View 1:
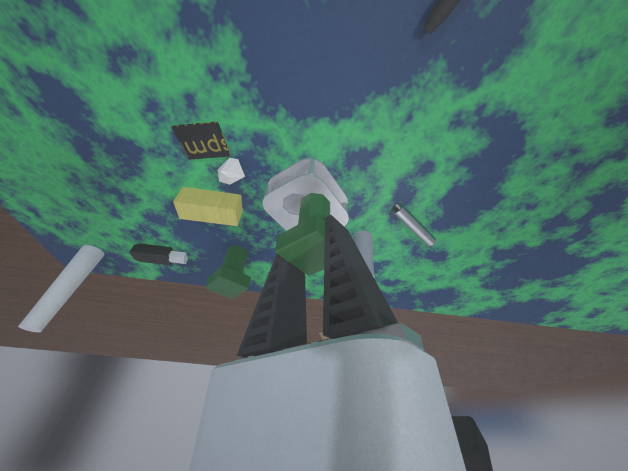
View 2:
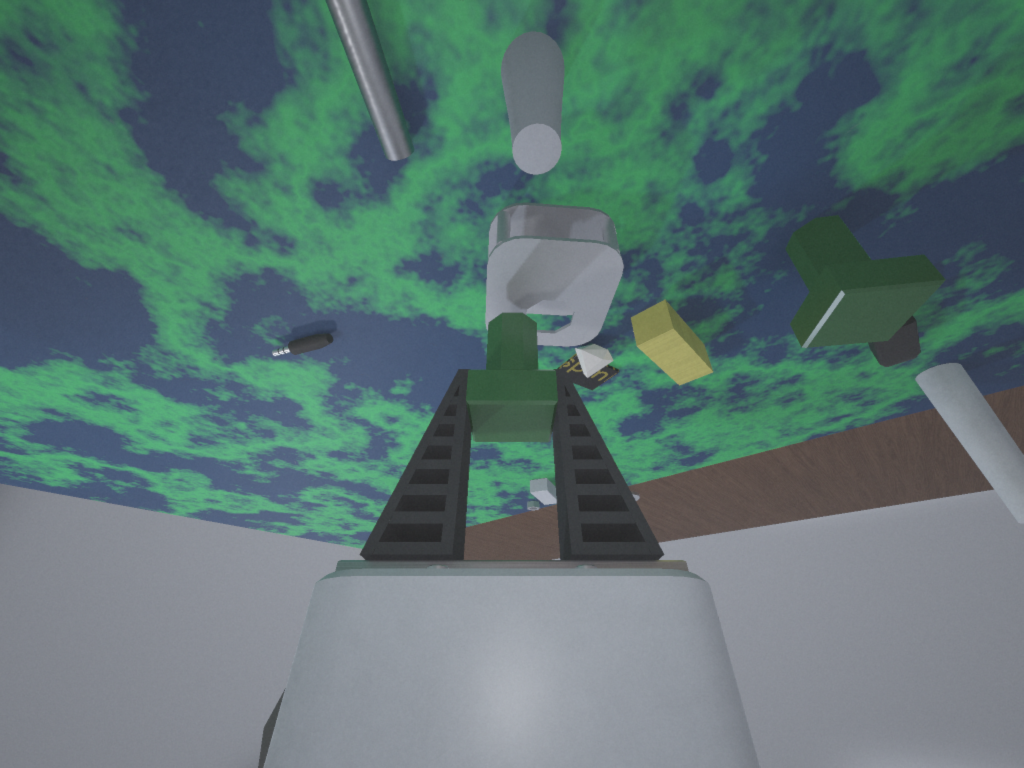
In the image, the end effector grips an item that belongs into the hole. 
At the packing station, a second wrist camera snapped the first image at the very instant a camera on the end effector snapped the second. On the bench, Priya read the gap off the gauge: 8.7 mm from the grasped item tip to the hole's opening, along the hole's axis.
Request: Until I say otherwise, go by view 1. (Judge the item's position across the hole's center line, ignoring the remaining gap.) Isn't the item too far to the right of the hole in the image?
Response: Yes
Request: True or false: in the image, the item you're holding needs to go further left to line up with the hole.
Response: True
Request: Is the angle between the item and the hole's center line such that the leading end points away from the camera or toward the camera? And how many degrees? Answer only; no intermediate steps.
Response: 0°
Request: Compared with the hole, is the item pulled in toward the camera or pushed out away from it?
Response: Pulled in
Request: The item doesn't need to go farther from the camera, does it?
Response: Yes, it does.
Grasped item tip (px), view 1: [315, 204]
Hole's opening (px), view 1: [296, 204]
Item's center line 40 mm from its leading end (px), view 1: [312, 250]
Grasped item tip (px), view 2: [512, 329]
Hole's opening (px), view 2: [549, 317]
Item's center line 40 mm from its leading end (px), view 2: [511, 413]
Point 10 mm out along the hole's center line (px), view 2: [550, 335]
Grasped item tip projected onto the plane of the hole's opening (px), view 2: [512, 313]
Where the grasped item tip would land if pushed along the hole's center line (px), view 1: [315, 196]
